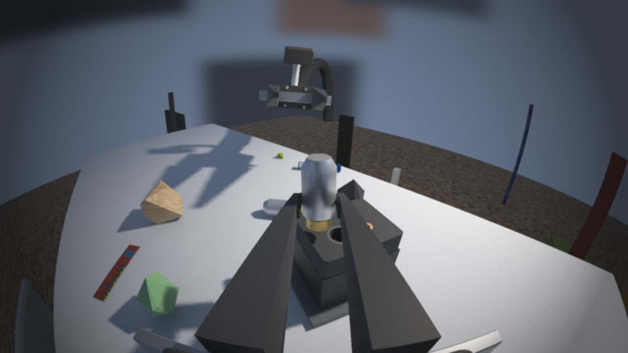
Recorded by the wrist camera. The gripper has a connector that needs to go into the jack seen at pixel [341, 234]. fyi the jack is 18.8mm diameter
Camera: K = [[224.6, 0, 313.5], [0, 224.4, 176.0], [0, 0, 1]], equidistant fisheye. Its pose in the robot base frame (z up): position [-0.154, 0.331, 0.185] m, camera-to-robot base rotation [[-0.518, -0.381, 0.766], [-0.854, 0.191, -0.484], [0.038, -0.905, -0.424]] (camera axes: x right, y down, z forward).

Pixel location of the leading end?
x=318, y=227
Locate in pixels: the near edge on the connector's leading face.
x=317, y=232
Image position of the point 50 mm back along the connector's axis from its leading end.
x=318, y=165
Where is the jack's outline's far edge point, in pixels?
x=341, y=227
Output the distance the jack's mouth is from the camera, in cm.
18.0 cm
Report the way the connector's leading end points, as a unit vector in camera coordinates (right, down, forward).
[0.01, 0.92, 0.39]
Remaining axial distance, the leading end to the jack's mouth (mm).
8.0 mm
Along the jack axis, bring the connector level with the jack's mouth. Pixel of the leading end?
x=318, y=235
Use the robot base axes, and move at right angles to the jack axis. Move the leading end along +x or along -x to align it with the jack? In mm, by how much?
-x, 8.4 mm
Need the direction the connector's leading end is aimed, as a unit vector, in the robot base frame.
[-0.05, -0.02, -1.00]
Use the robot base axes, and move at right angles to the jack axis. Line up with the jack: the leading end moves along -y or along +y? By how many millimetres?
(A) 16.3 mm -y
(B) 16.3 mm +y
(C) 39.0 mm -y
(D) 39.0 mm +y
A
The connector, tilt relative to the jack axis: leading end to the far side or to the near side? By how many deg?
Near side, 2°
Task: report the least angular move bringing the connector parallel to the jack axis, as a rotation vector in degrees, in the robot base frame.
[1, -3, 0]
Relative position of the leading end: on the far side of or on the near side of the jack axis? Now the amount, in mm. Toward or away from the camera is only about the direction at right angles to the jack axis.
Near side, 3.5 mm
